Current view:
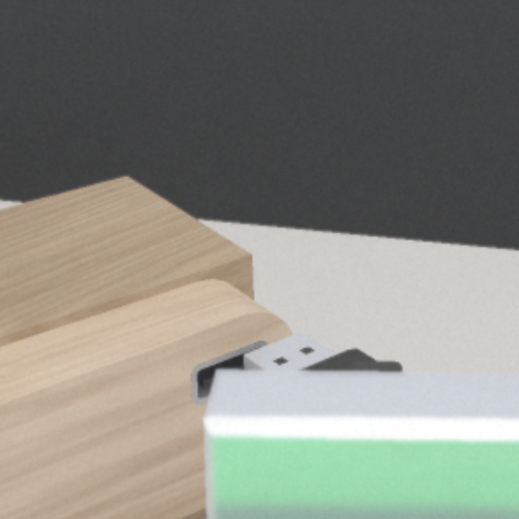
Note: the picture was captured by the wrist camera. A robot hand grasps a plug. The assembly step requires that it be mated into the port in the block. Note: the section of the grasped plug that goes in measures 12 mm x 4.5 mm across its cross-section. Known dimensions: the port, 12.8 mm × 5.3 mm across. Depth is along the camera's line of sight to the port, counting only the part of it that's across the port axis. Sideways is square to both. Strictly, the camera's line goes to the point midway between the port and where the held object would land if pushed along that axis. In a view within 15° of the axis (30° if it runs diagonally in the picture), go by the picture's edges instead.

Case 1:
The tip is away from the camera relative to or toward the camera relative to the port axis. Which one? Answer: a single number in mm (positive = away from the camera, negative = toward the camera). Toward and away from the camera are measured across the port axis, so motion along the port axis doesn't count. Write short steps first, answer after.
Tip at (273, 354), port at (230, 372)
Gap along the axis ≈ 3.7 mm
Pushed straight in, it lands at (260, 345)
Its miss has a component of 8.3 px away from the camera
Scale that way ≈ 4.45 px/mm
Offset = 8.3 / 4.45 = 1.9 mm
=> 1.9
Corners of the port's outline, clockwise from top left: (196, 370), (262, 345), (263, 373), (198, 399)
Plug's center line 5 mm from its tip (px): (291, 366)
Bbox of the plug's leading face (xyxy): [243, 330, 302, 378]
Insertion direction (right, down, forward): [-0.62, -0.21, 0.75]
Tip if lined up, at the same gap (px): (243, 381)
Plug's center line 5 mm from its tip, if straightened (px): (290, 366)
